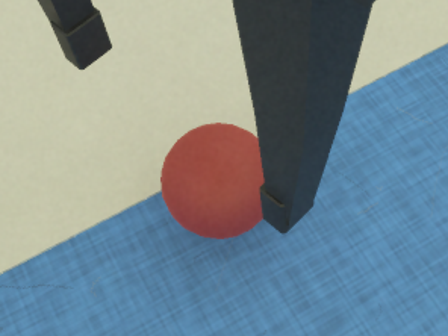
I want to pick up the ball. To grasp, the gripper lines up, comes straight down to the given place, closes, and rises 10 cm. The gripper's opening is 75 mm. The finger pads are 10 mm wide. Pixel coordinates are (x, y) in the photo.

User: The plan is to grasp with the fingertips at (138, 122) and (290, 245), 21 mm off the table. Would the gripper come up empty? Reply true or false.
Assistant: false
